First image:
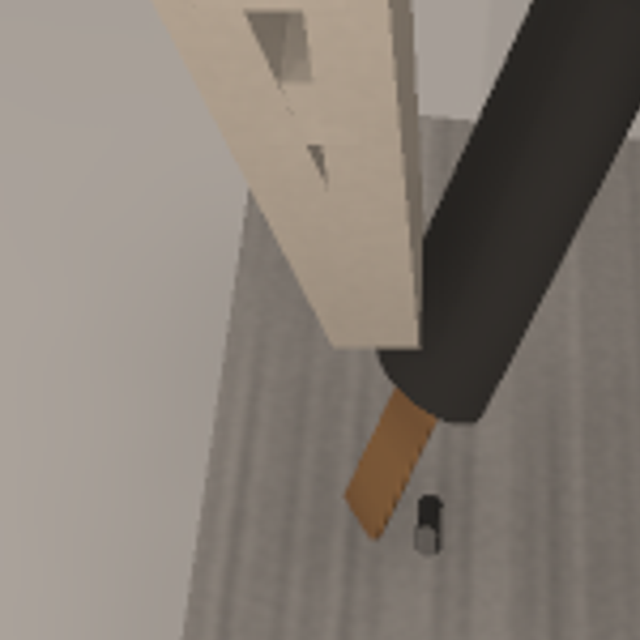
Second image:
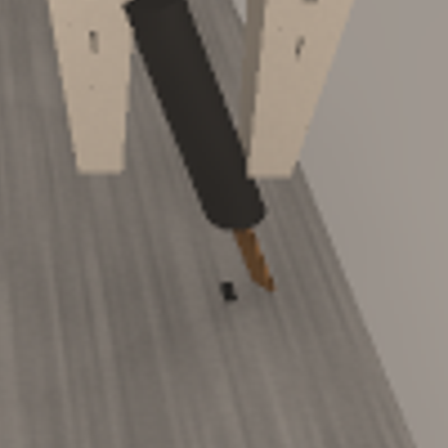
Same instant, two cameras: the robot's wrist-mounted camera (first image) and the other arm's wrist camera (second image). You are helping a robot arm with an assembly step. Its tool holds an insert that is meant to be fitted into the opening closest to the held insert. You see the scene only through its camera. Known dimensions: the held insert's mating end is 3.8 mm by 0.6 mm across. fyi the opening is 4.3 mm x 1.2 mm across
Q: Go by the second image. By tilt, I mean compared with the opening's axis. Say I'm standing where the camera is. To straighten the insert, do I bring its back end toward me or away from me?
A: Away
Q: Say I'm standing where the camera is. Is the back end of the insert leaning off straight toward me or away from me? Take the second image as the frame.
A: Toward
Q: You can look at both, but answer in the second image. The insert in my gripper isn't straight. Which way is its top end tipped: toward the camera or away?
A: Toward the camera.
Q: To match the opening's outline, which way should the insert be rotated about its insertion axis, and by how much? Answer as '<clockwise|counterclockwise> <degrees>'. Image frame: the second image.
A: clockwise 29
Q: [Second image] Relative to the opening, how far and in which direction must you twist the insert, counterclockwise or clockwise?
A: Twist it 29° clockwise.
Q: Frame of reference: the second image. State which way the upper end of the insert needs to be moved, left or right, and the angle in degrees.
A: Right, 15 degrees
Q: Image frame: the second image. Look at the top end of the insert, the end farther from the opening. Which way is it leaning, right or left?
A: Left
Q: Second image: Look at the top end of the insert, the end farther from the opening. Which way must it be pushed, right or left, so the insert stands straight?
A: Right
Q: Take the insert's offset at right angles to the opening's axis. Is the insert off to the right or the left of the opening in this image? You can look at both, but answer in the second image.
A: The right
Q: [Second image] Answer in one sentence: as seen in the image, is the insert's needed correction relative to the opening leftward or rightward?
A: Its needed correction is leftward.
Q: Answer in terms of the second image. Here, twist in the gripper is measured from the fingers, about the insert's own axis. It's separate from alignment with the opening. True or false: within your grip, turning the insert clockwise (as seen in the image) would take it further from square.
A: False
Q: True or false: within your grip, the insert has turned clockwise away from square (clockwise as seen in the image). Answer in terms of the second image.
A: False
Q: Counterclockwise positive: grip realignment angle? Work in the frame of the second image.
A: -32°
